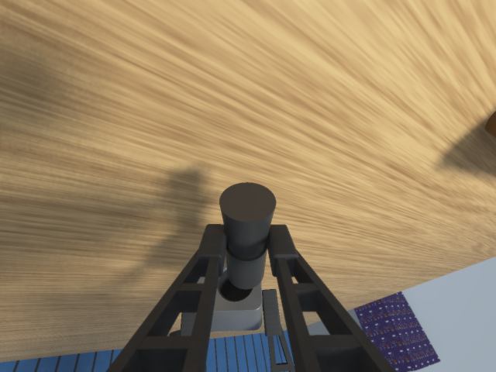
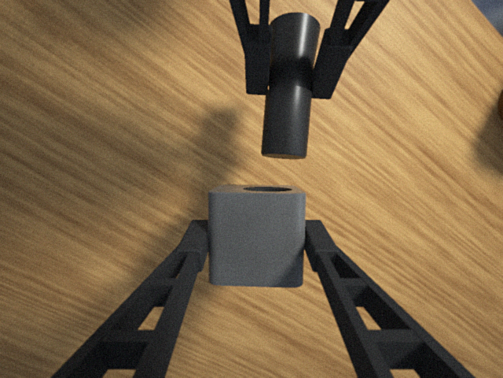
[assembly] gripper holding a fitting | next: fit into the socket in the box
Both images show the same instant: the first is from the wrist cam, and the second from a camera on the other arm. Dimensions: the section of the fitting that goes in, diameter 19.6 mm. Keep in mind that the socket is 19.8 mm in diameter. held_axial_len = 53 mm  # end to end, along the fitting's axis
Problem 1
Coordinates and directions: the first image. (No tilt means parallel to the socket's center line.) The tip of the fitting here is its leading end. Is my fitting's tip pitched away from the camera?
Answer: No.
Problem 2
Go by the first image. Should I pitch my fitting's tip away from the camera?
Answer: Yes.
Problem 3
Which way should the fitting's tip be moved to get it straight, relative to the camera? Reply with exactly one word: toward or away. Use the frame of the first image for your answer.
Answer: away
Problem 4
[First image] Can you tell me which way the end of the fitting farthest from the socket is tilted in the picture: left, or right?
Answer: Right
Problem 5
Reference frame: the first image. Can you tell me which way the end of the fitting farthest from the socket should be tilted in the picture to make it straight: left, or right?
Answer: Left
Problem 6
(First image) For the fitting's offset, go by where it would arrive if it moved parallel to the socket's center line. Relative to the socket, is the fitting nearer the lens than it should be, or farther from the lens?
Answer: Nearer
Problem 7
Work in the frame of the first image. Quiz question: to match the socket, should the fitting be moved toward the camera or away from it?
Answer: Away from it
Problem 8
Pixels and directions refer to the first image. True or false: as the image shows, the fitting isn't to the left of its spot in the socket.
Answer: True
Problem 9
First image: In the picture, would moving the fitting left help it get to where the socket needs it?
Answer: Yes
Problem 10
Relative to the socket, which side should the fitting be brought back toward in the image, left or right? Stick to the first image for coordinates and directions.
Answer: Left
